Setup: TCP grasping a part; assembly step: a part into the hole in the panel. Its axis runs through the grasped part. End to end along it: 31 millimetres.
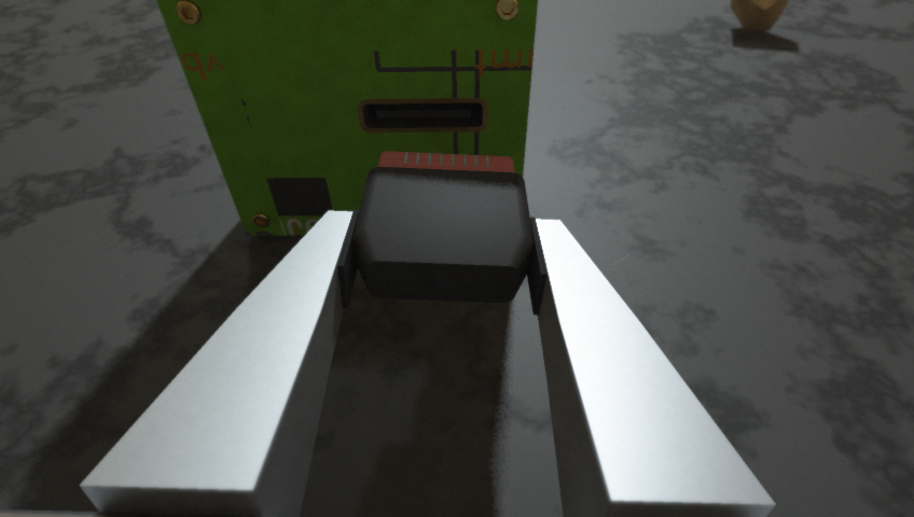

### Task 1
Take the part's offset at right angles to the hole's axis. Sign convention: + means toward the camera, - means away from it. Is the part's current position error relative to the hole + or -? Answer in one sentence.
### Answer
The error is -.
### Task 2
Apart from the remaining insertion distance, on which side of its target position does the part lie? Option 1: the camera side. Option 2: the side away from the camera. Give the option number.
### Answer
2
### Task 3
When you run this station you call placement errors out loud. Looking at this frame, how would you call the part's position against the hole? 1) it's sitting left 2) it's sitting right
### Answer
2
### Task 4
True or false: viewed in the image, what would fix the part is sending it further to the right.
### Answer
False
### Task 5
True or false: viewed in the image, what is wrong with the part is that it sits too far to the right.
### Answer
True
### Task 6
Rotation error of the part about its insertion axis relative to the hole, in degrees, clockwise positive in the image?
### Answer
+3.6
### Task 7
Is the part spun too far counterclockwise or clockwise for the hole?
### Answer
Clockwise
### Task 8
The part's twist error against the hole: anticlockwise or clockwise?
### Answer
The twist error is clockwise.
